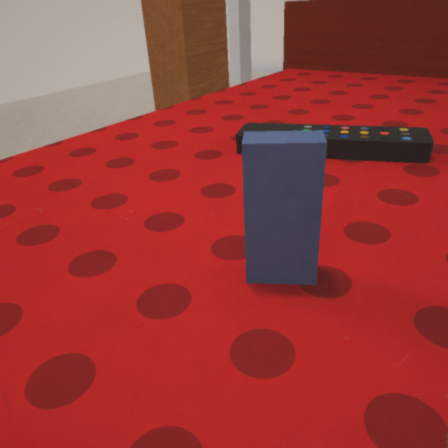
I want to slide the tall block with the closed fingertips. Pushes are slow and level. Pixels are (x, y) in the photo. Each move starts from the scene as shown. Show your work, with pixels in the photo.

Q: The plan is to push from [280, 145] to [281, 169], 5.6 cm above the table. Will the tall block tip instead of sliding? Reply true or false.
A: Center of mass: [281, 211]
The push is 5.6 cm up, and the edge of the base is 0.8 cm past the center of mass.
Tipping takes table friction over about 0.1, and most tables have more.
Answer: true

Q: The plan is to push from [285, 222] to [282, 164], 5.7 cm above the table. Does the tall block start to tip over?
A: Center of mass: [281, 211]
The push is 5.7 cm up, and the edge of the base is 0.8 cm past the center of mass.
Tipping takes table friction over about 0.1, and most tables have more.
Answer: Yes
